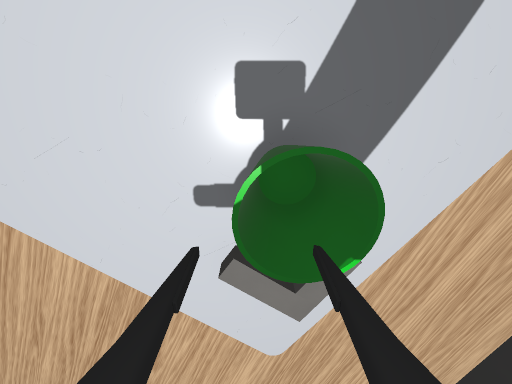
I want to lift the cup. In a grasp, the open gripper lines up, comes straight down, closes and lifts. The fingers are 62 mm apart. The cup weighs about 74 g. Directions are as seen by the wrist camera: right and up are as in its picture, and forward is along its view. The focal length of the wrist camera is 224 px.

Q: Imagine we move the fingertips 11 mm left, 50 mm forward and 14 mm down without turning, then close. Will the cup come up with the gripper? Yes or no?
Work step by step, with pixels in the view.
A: Open fingertips: (201, 251) and (282, 250)
Their height above the table: 59 mm
Way in: a finger hits the cup at (290, 281).
Answer: No

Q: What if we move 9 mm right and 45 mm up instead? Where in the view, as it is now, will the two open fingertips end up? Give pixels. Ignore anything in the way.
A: (216, 168) and (329, 167)

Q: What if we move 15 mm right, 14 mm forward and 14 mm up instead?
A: (229, 222) and (331, 221)
